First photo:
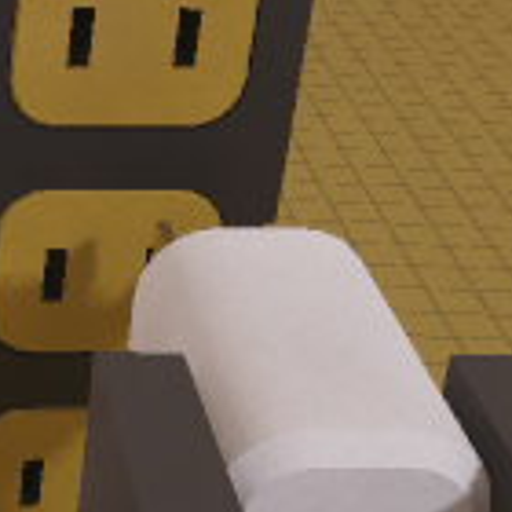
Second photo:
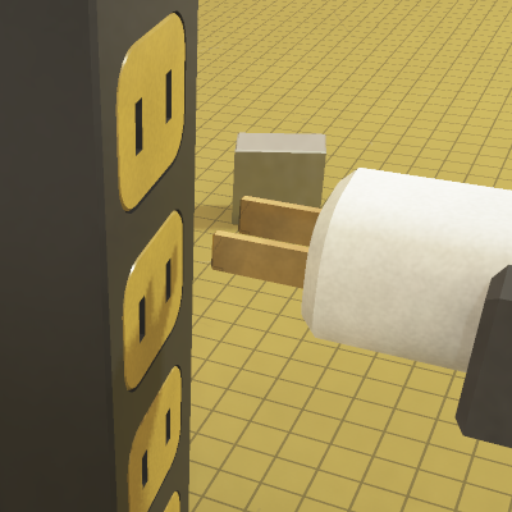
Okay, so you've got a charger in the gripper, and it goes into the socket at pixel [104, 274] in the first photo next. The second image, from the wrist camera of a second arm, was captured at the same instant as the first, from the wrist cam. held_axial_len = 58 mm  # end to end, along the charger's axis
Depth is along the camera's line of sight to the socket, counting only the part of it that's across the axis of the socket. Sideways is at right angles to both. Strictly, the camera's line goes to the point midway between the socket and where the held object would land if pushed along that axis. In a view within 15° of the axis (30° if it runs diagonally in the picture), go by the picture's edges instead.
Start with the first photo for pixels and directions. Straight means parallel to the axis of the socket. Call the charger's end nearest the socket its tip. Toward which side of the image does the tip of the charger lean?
Right

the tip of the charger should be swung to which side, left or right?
left

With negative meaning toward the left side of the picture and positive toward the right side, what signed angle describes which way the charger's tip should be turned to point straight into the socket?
-4°

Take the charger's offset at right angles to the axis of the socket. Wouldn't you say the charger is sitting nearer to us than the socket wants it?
Yes

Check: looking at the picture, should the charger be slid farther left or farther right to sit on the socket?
Farther left
